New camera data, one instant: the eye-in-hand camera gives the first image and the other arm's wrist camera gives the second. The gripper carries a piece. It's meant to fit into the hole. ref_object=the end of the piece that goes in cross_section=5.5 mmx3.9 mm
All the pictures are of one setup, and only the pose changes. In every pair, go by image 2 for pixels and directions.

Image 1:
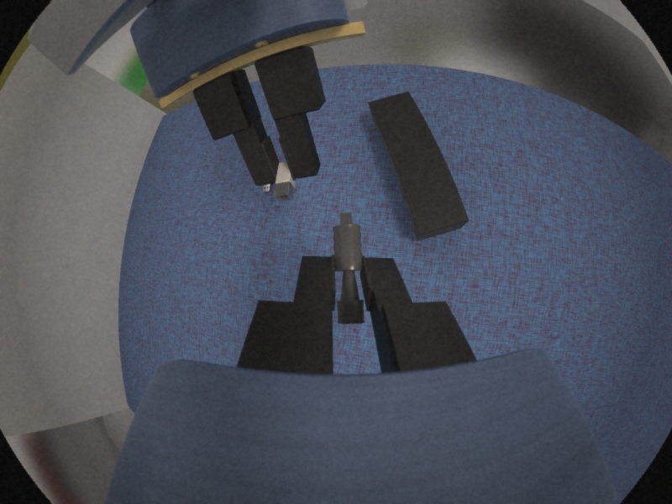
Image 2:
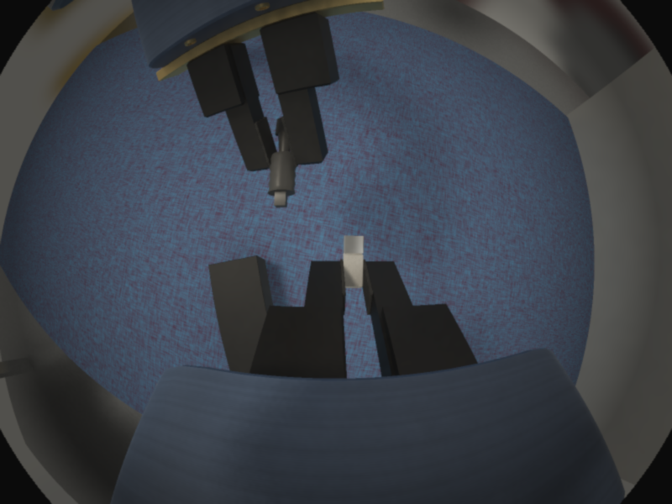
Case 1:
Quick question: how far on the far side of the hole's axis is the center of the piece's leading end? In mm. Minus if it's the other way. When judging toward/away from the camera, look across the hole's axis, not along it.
3.3
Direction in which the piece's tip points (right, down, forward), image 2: [0.01, 0.99, -0.10]

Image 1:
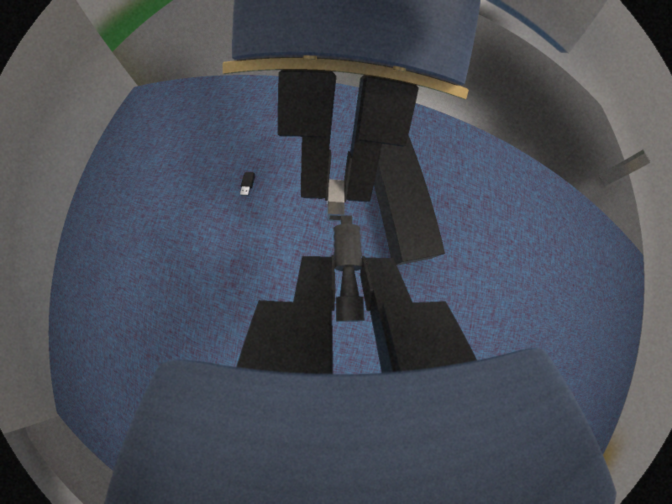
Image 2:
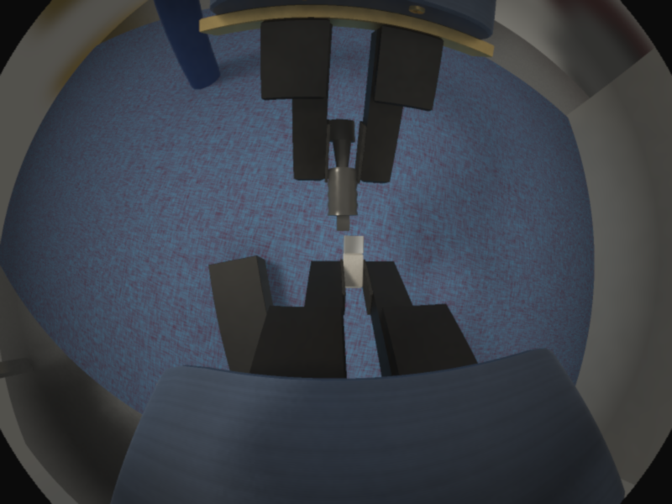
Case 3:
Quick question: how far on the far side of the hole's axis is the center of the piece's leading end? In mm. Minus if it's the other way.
-5.1
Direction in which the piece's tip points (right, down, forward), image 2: [0.01, 0.99, 0.11]

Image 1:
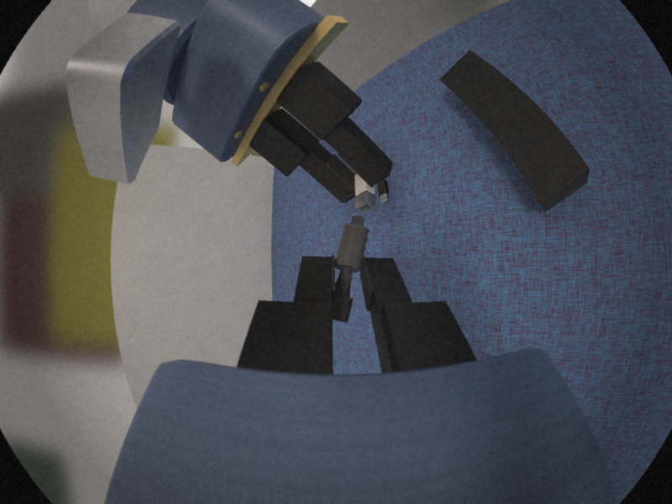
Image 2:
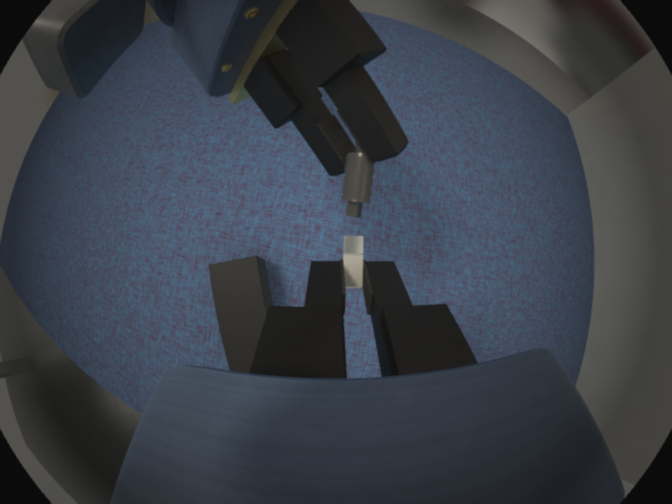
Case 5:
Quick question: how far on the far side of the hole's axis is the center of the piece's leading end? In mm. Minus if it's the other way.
-5.7
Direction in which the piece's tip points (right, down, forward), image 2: [-0.12, 0.96, 0.25]

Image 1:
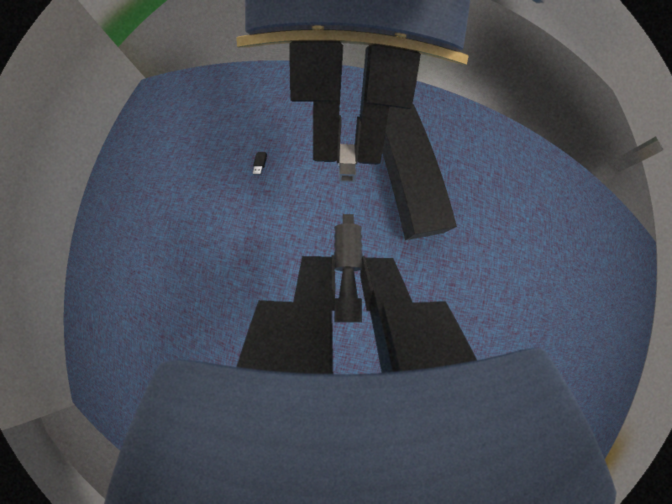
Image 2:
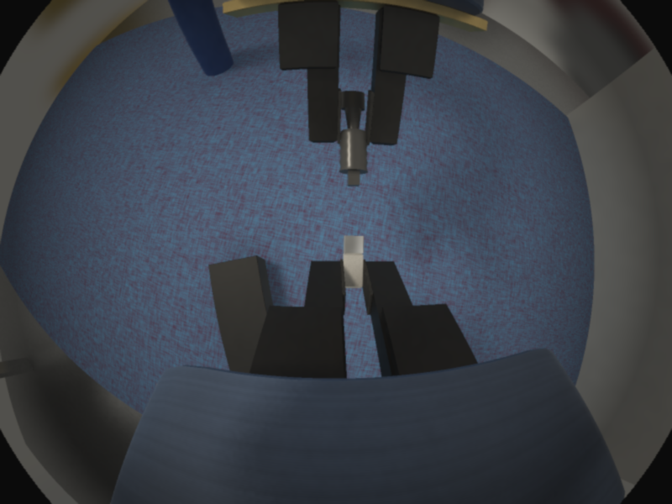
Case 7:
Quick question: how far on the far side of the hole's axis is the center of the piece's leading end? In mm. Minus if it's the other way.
0.0
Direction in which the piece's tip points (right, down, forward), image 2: [-0.01, 1.00, 0.07]

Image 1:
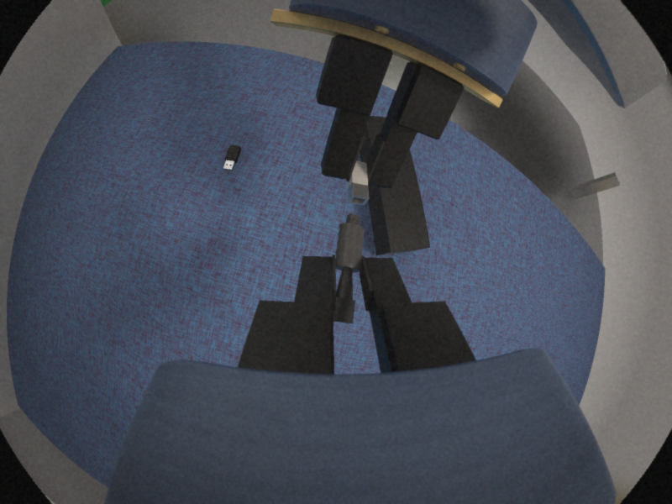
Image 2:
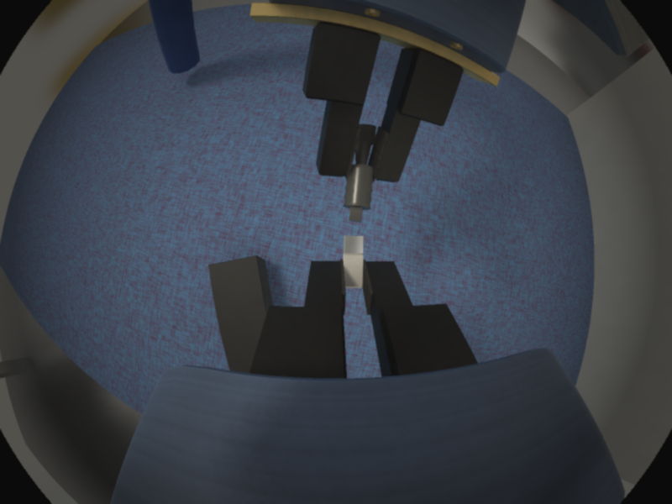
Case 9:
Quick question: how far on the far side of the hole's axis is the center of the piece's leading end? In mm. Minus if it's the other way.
4.0
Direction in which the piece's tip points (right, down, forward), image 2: [-0.11, 0.99, 0.02]

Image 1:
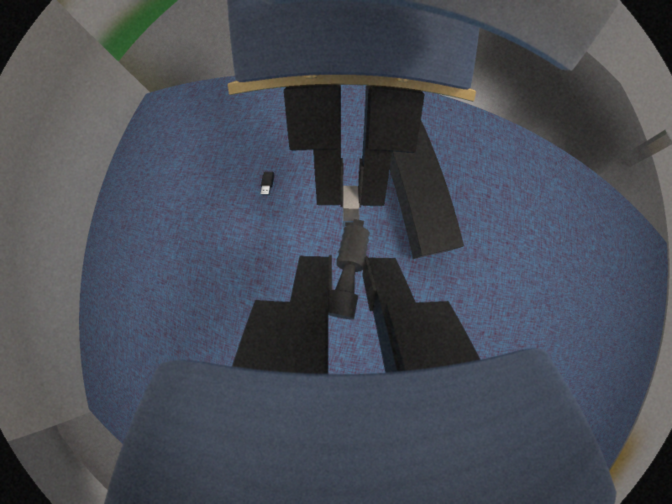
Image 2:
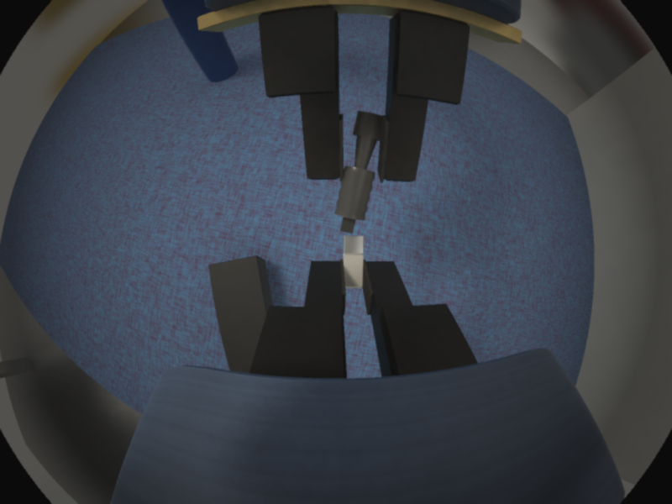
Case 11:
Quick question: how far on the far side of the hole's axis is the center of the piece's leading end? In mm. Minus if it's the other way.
-6.7
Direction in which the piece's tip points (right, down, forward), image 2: [-0.20, 0.93, 0.32]
